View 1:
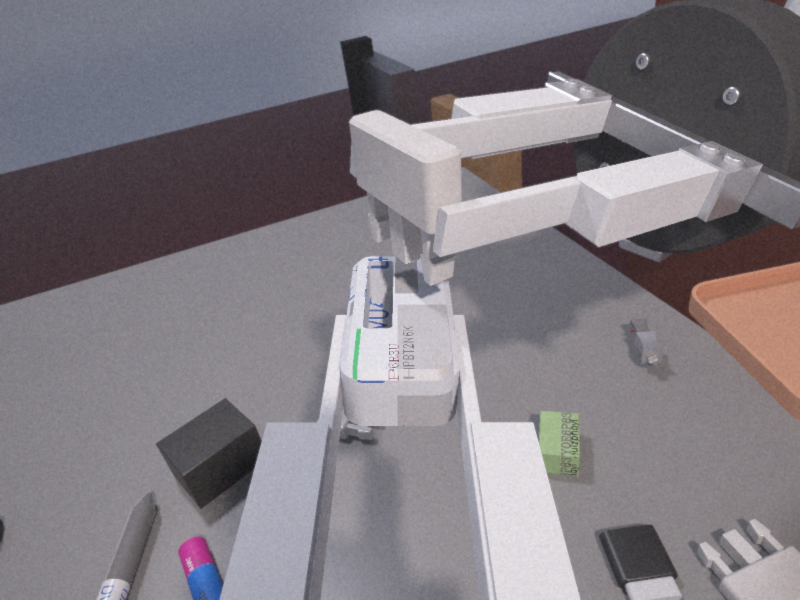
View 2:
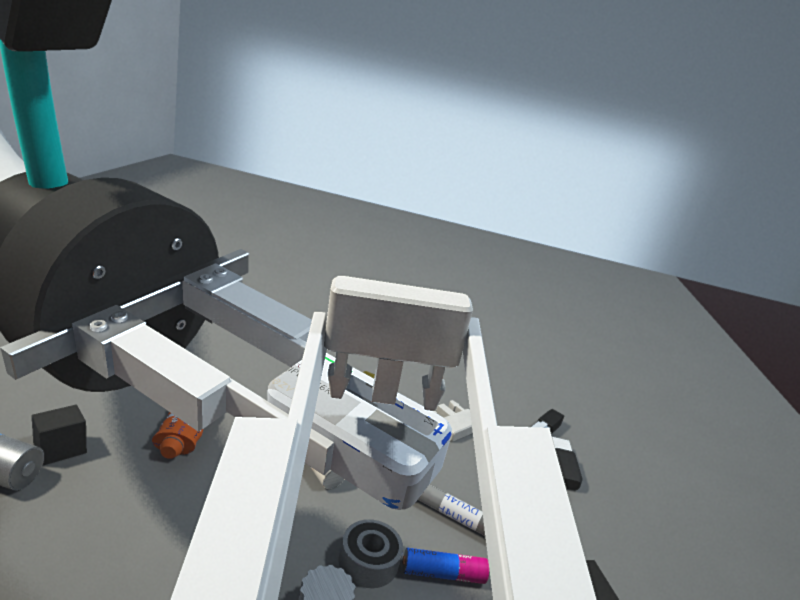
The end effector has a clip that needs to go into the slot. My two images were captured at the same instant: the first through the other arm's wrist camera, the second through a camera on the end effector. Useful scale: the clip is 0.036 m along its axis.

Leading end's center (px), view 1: (410, 255)
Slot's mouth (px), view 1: (379, 291)
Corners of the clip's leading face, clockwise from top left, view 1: (371, 238), (392, 230), (453, 276), (430, 285)
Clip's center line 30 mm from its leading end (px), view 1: (402, 153)
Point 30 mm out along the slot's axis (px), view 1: (377, 193)
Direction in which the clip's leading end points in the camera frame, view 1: [0.08, 0.80, 0.59]
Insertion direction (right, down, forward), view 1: [0.00, 0.83, 0.55]
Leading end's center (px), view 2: (383, 397)
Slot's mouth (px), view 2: (387, 403)
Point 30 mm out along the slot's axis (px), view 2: (401, 328)
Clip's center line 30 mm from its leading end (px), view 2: (399, 309)
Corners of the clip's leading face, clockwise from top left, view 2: (332, 383), (434, 396), (435, 411), (330, 397)
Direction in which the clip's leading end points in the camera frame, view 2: [-0.16, 0.88, 0.44]
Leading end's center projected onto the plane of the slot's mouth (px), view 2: (378, 421)
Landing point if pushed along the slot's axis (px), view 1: (409, 286)

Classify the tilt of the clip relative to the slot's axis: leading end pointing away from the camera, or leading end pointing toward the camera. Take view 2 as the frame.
Toward

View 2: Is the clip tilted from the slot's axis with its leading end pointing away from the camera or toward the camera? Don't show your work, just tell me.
Toward

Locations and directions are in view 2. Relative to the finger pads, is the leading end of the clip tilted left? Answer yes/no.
Yes

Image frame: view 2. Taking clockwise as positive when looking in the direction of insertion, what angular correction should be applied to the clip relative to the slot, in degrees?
31°

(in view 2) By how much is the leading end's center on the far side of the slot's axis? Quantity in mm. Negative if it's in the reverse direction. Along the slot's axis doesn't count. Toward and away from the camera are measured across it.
-9

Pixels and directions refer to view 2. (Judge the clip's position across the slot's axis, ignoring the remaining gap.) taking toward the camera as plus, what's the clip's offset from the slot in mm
+9 mm
